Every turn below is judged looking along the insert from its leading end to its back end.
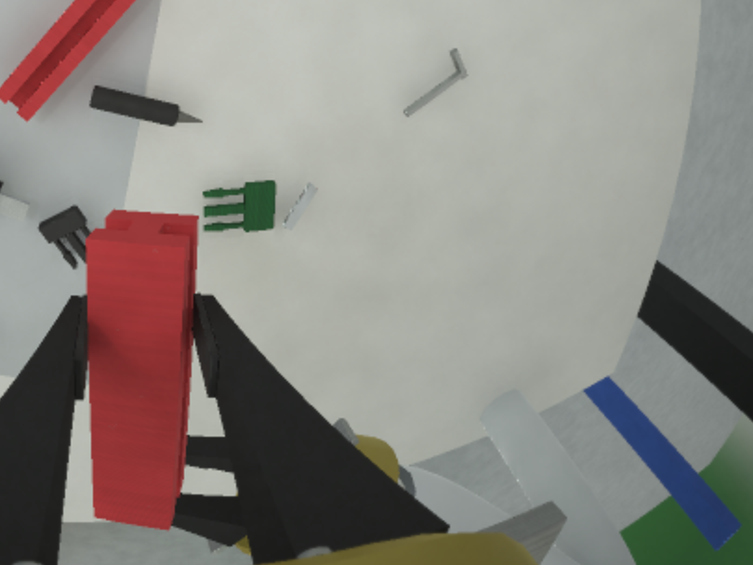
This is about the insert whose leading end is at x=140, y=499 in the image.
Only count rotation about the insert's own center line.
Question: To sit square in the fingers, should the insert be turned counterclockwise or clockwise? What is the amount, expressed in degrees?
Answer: clockwise, 15.2 deg
